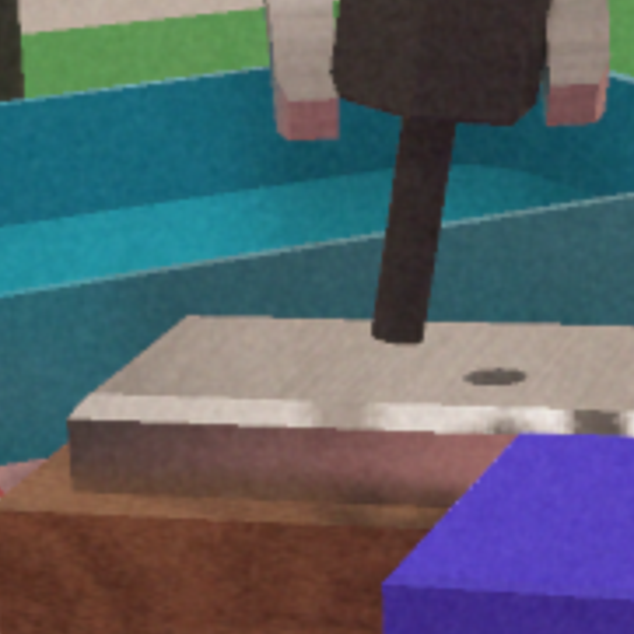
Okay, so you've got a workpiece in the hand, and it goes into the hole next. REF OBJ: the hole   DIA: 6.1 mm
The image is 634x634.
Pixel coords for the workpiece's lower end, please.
(396, 337)
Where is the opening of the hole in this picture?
(495, 377)
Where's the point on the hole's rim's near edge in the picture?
(495, 385)
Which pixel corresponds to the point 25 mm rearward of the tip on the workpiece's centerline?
(442, 33)
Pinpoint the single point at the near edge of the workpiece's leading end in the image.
(396, 344)
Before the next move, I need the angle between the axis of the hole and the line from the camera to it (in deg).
75°
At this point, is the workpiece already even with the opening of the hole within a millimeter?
no
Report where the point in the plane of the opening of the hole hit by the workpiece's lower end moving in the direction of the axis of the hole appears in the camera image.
(399, 468)
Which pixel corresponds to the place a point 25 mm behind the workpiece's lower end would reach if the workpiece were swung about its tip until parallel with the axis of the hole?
(389, 31)
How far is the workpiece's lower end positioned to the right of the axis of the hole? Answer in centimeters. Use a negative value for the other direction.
-0.86
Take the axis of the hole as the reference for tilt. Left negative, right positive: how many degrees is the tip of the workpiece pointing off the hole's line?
-10°
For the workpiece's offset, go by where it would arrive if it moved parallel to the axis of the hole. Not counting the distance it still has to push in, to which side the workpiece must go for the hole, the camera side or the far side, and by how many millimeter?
To the far side, 28.1 mm.
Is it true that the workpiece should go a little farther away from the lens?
Yes
